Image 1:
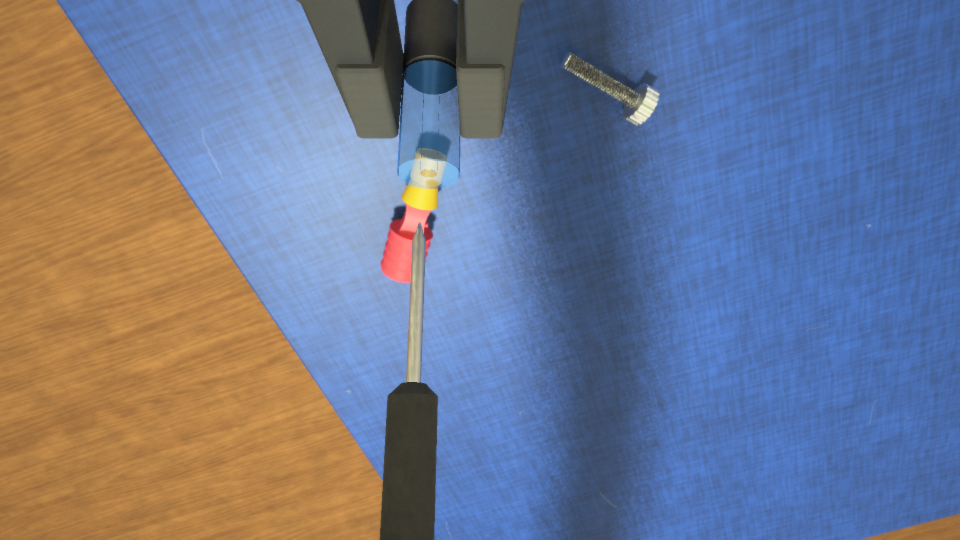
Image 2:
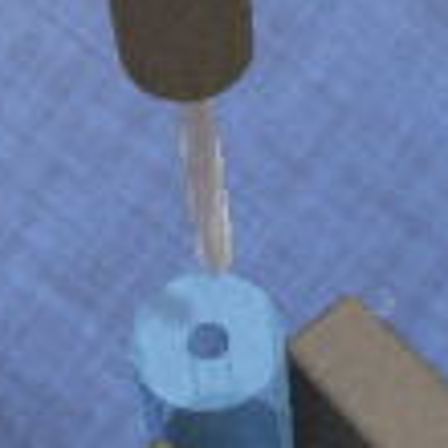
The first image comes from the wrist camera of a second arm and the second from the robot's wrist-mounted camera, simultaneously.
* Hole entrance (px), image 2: (207, 340)
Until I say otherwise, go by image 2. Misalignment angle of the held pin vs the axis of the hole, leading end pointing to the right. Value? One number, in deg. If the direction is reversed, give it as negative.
0.0
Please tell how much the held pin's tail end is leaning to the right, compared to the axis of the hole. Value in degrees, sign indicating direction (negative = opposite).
0.0
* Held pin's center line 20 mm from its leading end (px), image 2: (198, 134)
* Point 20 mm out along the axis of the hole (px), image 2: (187, 213)
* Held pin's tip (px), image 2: (218, 278)
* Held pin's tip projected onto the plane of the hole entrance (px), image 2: (227, 339)
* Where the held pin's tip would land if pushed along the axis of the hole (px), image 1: (421, 171)
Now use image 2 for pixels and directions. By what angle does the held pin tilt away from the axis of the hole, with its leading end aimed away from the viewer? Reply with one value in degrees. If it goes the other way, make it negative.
0.0
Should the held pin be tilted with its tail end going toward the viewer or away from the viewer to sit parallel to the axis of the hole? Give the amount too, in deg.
0.0°
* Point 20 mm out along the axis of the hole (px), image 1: (425, 276)
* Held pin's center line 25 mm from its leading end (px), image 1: (414, 362)
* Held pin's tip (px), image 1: (419, 222)
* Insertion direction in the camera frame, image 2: [0.01, 0.41, 0.91]
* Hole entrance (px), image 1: (428, 174)
